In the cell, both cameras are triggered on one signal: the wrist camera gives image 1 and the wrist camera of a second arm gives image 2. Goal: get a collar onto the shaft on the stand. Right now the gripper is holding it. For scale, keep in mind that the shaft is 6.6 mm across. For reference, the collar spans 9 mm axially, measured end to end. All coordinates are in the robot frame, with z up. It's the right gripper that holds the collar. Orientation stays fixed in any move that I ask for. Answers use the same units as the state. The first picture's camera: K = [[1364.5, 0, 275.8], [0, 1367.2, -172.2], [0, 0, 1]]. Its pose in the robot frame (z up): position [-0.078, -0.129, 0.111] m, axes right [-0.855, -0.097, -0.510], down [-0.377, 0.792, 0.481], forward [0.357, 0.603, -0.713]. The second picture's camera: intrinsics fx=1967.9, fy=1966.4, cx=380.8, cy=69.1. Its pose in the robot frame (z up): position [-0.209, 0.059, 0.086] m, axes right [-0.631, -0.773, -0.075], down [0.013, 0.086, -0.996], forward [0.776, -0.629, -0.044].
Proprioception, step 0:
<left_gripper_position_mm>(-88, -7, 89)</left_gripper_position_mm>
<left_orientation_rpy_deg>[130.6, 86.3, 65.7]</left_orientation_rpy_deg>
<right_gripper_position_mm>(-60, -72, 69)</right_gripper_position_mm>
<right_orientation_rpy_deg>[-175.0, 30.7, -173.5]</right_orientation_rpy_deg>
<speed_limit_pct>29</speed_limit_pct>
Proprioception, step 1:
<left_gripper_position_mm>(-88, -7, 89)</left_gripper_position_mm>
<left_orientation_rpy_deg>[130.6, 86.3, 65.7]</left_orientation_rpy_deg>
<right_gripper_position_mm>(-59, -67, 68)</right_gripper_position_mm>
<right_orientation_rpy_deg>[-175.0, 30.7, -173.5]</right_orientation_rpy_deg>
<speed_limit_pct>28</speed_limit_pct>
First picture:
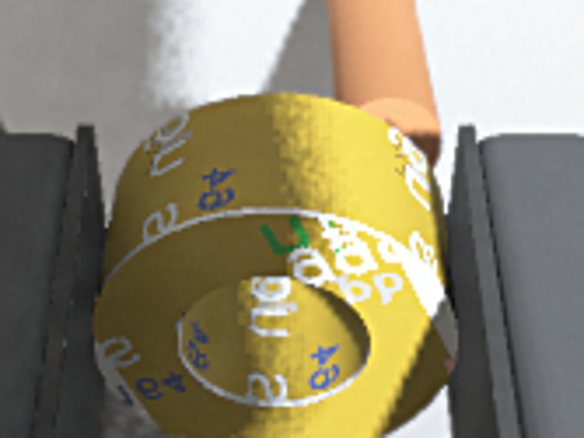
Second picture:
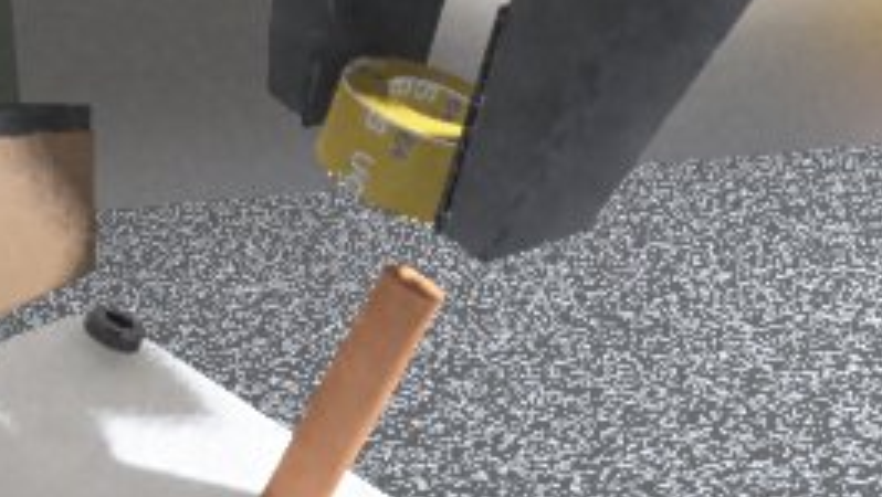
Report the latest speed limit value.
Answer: 28%

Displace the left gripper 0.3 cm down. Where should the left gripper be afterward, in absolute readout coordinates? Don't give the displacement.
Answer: (-88, -7, 86)

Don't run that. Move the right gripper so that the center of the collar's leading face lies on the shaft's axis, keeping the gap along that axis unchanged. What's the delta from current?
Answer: (-6, 0, -3)
